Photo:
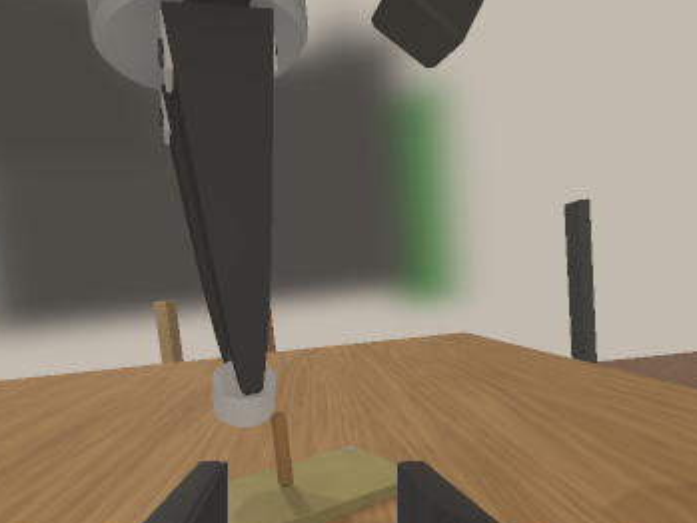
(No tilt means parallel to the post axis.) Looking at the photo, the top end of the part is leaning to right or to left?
right

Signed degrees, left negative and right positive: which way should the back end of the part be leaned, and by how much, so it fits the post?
-6°

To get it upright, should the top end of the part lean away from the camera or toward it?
away

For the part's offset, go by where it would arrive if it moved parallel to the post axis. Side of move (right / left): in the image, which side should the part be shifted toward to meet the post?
Right

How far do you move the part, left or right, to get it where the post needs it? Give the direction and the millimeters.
14 mm right

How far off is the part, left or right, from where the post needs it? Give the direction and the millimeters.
14 mm left
